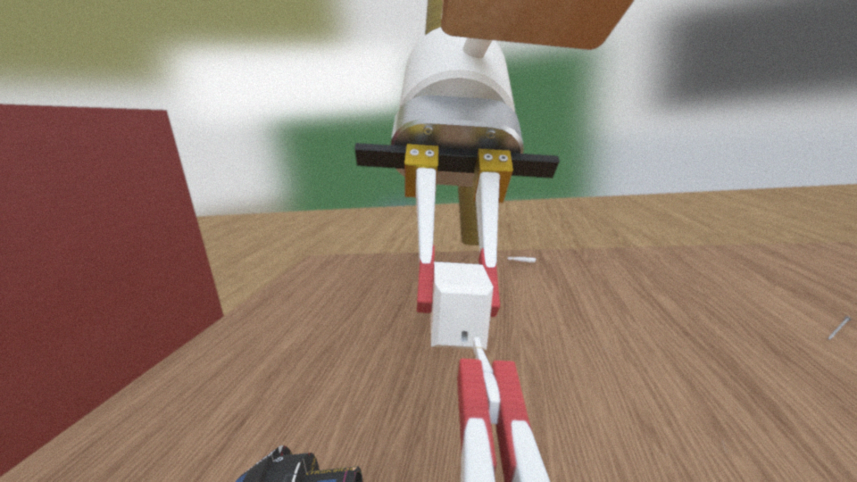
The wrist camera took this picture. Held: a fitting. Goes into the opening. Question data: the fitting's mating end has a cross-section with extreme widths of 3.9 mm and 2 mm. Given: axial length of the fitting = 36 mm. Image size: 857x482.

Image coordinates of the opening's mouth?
(464, 336)
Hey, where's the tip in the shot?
(476, 342)
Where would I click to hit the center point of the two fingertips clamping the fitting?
(485, 370)
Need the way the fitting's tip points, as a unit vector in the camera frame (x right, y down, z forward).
[0.00, -0.22, 0.98]
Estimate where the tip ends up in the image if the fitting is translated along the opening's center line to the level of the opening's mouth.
(473, 331)
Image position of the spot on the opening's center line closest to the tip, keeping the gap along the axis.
(466, 347)
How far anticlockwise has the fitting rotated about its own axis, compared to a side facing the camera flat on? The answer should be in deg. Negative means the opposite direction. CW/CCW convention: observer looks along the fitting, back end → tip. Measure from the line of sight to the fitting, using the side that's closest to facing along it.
-18
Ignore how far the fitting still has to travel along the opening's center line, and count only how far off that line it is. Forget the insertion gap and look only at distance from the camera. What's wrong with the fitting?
Too close to the camera.
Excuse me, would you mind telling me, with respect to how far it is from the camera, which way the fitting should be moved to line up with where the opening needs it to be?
Farther from the camera
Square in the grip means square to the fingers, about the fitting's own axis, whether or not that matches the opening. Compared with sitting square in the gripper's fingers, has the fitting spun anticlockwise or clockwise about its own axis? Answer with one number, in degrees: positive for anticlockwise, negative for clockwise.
0
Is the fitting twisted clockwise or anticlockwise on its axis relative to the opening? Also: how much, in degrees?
0 deg
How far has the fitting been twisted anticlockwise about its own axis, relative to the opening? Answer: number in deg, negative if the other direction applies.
0
